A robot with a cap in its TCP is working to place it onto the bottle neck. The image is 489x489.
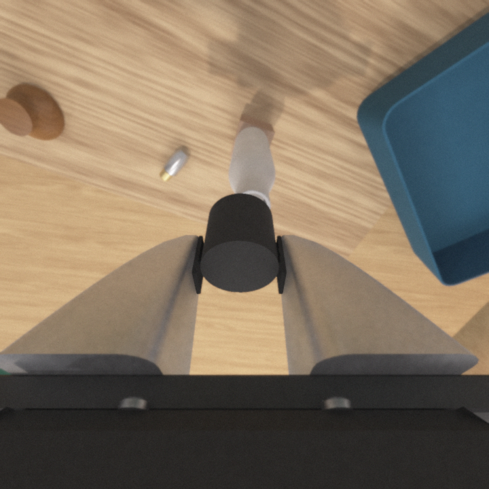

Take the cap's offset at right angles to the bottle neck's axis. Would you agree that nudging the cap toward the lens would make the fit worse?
Yes
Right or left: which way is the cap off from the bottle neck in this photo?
It's off to the left.
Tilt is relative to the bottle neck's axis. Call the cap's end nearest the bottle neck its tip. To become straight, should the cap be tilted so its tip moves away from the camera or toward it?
It should be tilted so its tip moves away from the camera.
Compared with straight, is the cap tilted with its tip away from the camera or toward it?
It's tilted with its tip toward the camera.
